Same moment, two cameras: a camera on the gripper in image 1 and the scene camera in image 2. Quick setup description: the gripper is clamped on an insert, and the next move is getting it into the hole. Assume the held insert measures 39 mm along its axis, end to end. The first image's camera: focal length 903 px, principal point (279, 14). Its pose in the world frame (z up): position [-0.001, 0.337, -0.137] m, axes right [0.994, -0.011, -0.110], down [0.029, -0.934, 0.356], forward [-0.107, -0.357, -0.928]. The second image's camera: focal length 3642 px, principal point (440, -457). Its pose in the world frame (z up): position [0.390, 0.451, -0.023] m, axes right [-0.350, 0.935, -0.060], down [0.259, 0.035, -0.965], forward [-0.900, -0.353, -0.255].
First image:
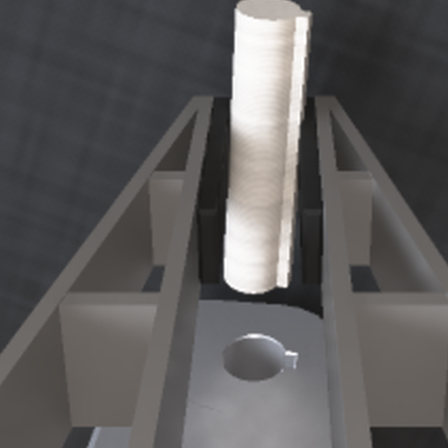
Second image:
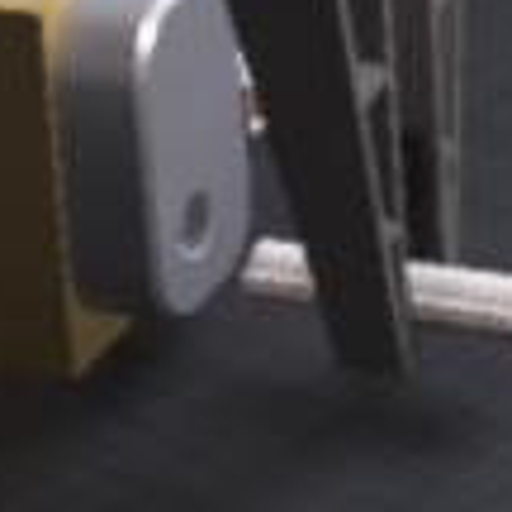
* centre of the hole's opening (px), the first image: (254, 357)
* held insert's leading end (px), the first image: (252, 274)
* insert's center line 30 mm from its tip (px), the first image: (264, 77)
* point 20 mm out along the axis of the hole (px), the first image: (252, 231)
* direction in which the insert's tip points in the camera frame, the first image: [-0.06, 0.93, 0.37]
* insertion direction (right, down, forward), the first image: [0.00, 0.93, 0.36]
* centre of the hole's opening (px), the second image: (197, 224)
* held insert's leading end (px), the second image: (261, 271)
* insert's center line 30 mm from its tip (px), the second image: (464, 302)
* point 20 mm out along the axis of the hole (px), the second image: (334, 240)
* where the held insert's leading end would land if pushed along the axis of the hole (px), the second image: (204, 264)
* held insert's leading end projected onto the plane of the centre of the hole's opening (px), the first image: (253, 324)
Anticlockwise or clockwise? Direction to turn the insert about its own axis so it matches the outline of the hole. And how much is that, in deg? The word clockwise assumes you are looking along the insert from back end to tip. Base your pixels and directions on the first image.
anticlockwise, 10.4 degrees
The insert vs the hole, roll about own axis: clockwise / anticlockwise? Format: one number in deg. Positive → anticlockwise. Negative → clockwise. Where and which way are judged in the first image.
-10.4
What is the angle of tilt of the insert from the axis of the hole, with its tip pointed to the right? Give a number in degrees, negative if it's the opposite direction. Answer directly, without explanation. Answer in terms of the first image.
-3.5
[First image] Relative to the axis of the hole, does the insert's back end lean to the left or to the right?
right
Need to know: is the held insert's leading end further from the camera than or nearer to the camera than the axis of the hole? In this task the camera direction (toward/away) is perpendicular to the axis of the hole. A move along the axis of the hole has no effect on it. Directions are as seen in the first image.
further
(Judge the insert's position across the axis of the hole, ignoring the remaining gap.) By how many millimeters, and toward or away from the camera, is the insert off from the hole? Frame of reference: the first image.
6.4 mm away from the camera.
